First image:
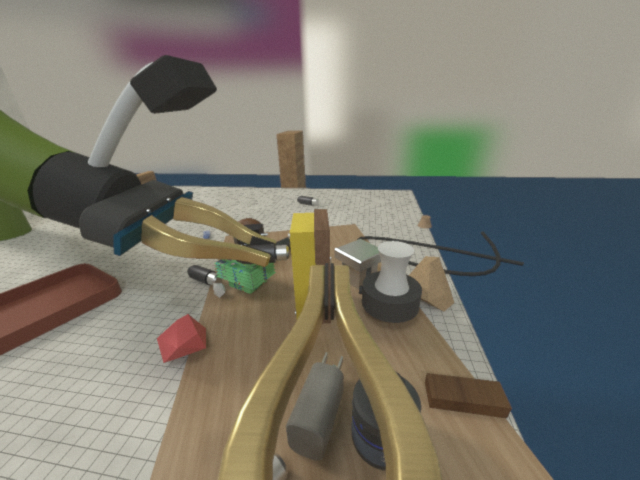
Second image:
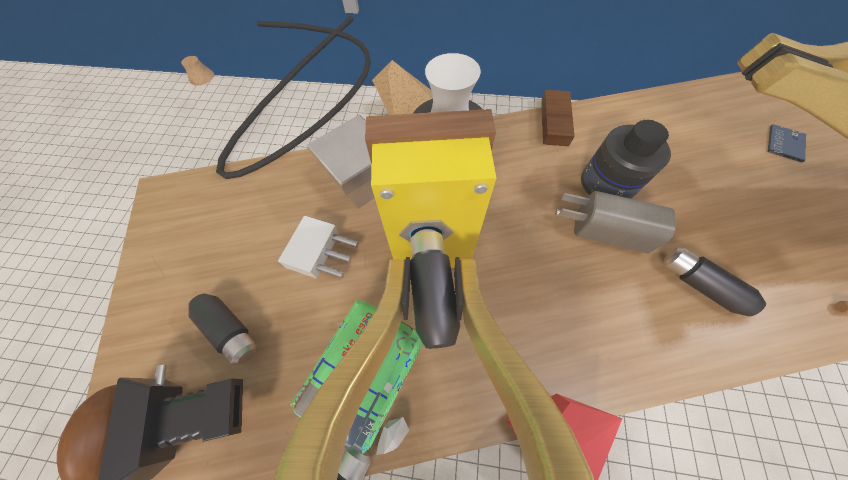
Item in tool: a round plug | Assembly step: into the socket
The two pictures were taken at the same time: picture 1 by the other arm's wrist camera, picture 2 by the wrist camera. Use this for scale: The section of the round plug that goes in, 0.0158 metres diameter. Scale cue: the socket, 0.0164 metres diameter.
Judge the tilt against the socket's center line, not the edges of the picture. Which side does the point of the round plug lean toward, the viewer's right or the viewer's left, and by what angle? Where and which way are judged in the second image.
The viewer's left, 4°
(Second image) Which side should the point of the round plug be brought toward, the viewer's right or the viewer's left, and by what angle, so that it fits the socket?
The viewer's right, 4°
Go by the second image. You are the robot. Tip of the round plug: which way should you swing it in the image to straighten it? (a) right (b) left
a
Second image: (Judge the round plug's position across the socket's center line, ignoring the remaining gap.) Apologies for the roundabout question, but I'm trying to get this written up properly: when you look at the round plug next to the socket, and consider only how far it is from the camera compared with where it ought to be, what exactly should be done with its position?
Move it farther from the camera
